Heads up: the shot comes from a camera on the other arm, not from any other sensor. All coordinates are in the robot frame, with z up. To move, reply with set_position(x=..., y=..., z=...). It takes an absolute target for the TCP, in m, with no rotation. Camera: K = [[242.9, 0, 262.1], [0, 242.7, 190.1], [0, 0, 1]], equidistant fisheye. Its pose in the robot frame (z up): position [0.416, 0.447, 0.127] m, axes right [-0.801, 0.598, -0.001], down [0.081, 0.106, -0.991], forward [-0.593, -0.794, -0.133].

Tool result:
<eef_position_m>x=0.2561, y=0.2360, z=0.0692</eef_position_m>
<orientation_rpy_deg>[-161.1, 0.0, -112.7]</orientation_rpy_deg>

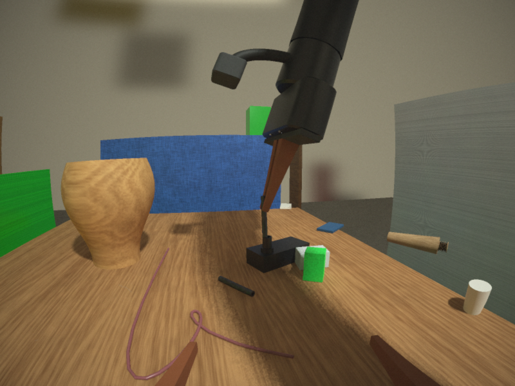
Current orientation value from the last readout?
[-161.1, 0.0, -112.7]

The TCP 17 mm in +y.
set_position(x=0.2561, y=0.2530, z=0.0692)
